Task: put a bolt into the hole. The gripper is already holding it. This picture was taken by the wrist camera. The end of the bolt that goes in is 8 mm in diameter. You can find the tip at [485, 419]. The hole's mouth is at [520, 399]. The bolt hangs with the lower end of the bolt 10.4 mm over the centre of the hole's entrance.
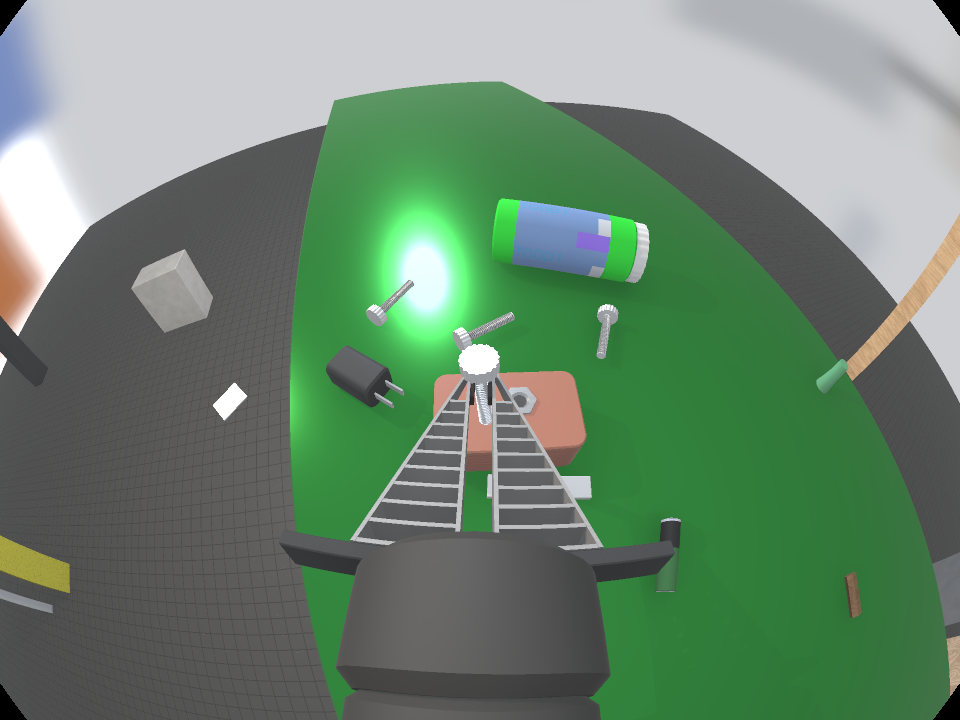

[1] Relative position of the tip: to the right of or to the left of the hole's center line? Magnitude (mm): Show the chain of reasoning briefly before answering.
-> Tip at [485, 419], hole at [520, 399]
Gap along the axis ≈ 10.4 mm
Pushed straight in, it lands at [485, 427]
Its miss has a component of 30.3 px to the left
Scale that way ≈ 1.61 px/mm
Offset = 30.3 / 1.61 = 18.8 mm
Answer: Left, 18.8 mm
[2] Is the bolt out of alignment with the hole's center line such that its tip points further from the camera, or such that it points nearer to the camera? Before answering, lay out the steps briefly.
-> If it were straight, the bolt would be seen about 27° from end-on
It's seen about 32° from end-on
Its back end leans 32 - 27 = 5° further from the camera, so its tip points nearer to the camera
Answer: Nearer
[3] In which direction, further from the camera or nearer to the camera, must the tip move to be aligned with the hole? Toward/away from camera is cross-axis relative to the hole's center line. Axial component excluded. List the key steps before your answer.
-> Tip at [485, 419], hole at [520, 399]
Gap along the axis ≈ 10.4 mm
Pushed straight in, it lands at [485, 427]
Its miss has a component of 32.2 px nearer to the camera
Scale that way ≈ 1.41 px/mm
Offset = 32.2 / 1.41 = 22.8 mm
Answer: Further
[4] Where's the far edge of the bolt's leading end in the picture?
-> [486, 414]
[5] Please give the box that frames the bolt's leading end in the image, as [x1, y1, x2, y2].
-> [479, 414, 492, 425]
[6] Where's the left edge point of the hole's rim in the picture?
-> [513, 398]
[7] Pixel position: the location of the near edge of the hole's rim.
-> [519, 406]
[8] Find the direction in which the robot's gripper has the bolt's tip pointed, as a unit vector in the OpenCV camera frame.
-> [0.07, 0.66, 0.75]
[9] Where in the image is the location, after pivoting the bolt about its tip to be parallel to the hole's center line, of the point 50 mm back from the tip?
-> [488, 371]
